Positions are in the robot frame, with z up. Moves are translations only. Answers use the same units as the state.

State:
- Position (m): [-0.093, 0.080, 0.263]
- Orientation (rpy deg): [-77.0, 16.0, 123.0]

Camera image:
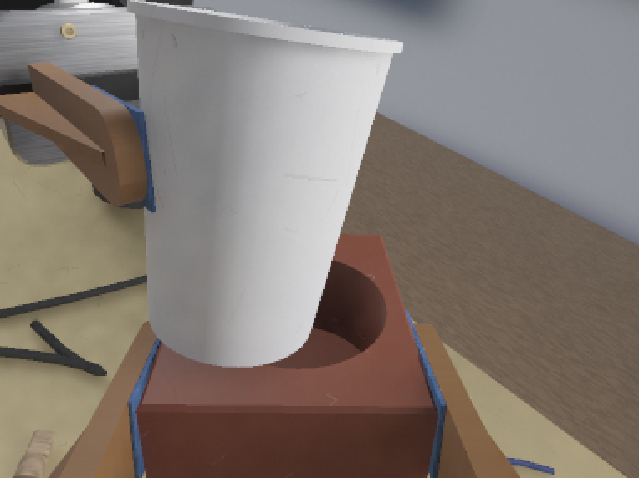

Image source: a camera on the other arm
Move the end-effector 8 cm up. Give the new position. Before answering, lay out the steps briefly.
Now at [-0.093, 0.080, 0.263]
Move by [0.000, 0.000, 0.080]
x: -0.093 + 0.000 = -0.093
y: 0.080 + 0.000 = 0.080
z: 0.263 + 0.080 = 0.343
So: [-0.093, 0.080, 0.343]
